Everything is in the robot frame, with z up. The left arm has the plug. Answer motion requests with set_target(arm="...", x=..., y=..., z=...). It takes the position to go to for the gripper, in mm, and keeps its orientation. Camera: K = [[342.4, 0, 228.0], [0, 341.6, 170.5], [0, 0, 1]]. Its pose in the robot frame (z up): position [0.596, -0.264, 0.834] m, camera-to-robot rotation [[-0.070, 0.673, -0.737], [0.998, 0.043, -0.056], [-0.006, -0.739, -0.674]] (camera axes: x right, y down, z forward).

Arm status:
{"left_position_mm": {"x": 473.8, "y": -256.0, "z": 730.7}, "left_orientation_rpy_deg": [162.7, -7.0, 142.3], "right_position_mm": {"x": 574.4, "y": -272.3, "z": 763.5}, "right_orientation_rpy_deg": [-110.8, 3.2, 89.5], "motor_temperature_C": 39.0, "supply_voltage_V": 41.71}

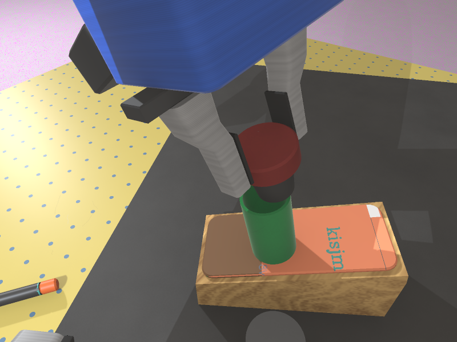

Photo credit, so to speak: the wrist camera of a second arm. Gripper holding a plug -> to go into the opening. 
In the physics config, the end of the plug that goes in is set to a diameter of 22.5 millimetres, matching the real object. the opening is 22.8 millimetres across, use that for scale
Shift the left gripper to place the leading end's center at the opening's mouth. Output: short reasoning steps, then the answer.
Now at {"x": 473.8, "y": -256.0, "z": 730.7}
Move by {"x": 4.3, "y": -5.3, "z": -2.5}
x: 473.8 + 4.3 = 478.1
y: -256.0 - 5.3 = -261.3
z: 730.7 - 2.5 = 728.2
Final answer: set_target(arm="left", x=478.1, y=-261.3, z=728.2)
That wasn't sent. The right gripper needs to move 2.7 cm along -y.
set_target(arm="right", x=574.4, y=-299.3, z=763.5)
